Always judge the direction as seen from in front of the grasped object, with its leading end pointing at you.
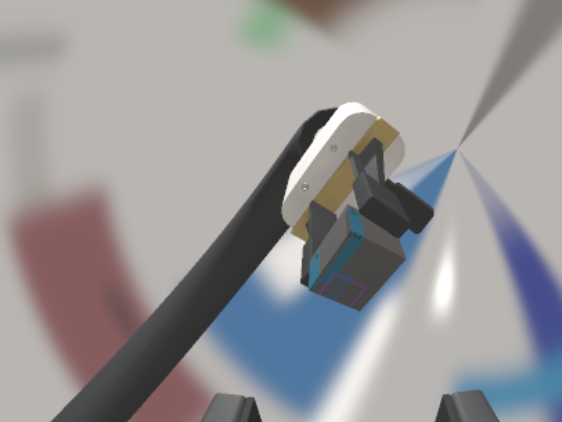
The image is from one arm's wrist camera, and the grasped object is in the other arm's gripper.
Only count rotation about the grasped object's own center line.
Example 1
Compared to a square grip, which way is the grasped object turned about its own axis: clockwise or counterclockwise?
Counterclockwise
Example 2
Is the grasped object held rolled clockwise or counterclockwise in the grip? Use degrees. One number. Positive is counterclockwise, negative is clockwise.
5
